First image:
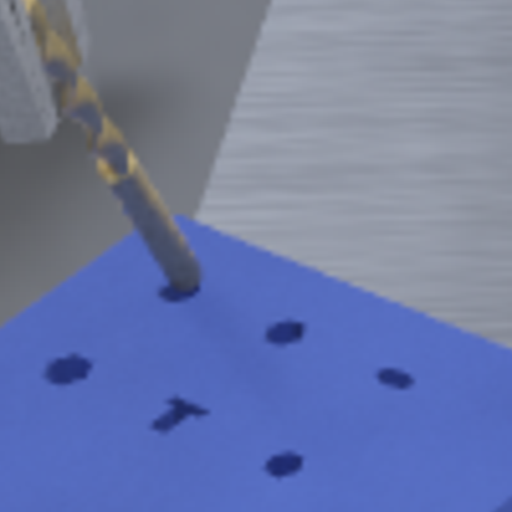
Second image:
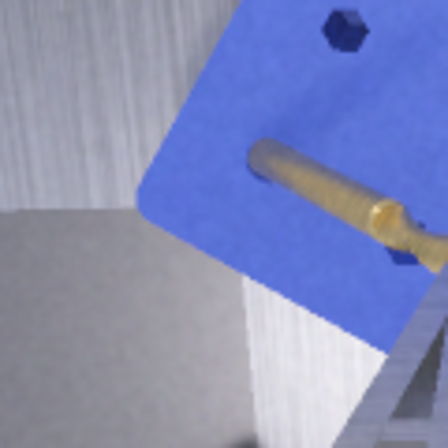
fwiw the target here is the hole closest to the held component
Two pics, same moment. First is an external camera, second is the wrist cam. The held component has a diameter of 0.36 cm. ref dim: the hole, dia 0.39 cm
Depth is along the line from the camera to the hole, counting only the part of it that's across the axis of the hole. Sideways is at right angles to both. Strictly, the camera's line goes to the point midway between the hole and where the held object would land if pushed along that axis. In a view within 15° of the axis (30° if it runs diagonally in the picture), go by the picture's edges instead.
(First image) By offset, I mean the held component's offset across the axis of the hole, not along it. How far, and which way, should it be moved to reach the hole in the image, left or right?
1.0 mm left

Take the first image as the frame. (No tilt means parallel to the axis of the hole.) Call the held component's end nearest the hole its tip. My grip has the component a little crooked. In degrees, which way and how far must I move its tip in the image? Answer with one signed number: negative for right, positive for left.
9.0°

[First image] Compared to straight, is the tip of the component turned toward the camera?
No
